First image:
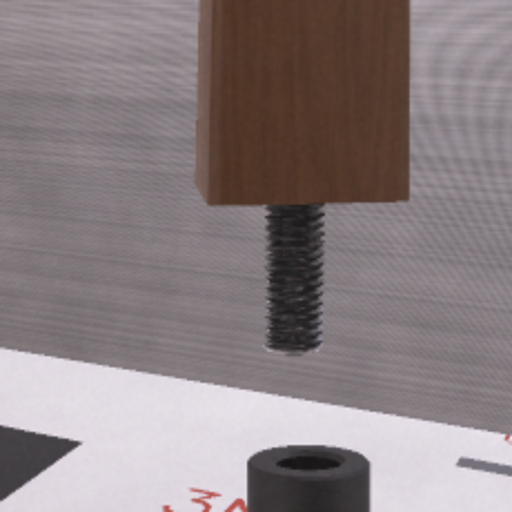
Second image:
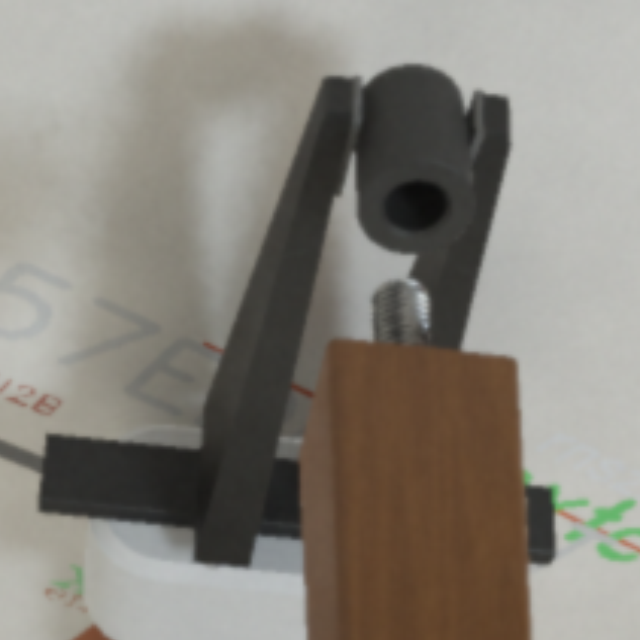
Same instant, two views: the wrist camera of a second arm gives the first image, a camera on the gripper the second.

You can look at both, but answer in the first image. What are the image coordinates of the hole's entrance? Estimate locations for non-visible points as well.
(308,460)
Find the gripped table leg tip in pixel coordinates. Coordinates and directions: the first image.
(293,347)
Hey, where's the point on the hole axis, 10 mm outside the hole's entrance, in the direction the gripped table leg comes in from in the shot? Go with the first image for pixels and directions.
(307,388)
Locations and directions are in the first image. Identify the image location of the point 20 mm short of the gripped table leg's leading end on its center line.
(295,196)
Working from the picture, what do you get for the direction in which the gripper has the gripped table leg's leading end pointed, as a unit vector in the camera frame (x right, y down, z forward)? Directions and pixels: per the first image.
[0.02, 0.97, 0.26]
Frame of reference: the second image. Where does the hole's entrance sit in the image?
(416,209)
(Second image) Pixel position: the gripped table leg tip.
(399,298)
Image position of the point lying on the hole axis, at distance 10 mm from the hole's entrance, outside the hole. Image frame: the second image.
(419,254)
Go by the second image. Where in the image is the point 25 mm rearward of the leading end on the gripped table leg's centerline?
(405,436)
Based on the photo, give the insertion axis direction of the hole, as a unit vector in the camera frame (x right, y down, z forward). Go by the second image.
[0.05, -0.76, 0.65]
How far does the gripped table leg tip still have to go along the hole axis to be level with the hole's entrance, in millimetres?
16 mm
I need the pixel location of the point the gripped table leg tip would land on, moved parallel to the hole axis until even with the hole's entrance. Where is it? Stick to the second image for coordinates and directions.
(394,224)
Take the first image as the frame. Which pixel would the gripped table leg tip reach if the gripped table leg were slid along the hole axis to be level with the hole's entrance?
(293,466)
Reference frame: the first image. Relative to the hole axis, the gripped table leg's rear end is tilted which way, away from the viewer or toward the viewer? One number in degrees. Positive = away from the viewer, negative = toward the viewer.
-4.3
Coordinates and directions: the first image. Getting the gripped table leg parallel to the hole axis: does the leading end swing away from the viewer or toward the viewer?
Toward
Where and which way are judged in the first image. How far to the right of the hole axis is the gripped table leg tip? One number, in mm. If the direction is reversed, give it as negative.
-2
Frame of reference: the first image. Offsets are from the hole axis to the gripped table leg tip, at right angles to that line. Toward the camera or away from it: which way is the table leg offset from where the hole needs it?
Toward
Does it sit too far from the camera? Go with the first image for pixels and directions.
No.
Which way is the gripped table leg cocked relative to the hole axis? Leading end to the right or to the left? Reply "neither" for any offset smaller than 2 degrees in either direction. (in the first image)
neither
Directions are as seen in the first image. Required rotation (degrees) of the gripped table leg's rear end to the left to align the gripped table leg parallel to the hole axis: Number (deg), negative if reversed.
1.1
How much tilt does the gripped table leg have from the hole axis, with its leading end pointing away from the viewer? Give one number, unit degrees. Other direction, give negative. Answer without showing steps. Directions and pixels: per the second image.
-4.4
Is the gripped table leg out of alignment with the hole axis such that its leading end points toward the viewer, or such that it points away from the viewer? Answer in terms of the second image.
Toward
